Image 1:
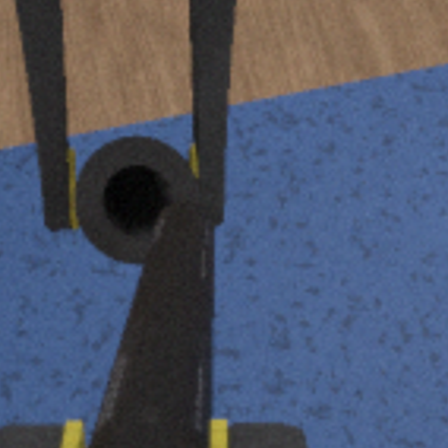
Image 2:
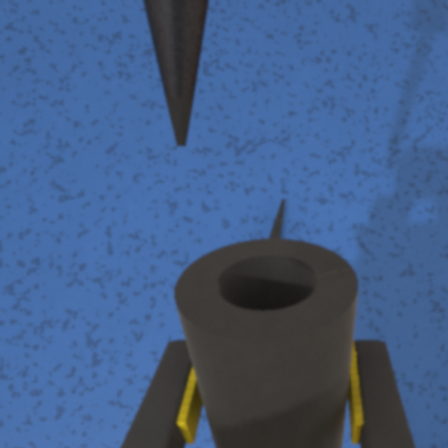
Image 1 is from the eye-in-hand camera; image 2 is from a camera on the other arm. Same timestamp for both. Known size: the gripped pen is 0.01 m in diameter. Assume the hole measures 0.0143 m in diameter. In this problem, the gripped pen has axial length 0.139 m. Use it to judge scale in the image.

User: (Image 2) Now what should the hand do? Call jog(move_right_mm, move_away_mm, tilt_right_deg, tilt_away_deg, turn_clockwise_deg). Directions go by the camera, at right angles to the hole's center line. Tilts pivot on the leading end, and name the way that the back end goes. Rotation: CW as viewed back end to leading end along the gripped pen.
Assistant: jog(8.3, -2.4, -9, -6, 0)
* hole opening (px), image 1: (137, 201)
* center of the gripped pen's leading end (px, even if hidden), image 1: (188, 207)
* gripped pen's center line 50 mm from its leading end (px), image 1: (176, 283)
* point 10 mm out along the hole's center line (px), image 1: (139, 203)
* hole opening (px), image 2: (267, 280)
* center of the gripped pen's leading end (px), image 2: (181, 145)
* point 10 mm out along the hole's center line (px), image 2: (262, 213)
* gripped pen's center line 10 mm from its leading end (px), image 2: (177, 37)
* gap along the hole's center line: 17.8 mm
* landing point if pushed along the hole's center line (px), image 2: (207, 278)
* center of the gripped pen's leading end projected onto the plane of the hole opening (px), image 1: (180, 202)
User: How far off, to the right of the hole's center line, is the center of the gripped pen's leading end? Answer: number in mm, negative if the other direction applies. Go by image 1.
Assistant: +8.7
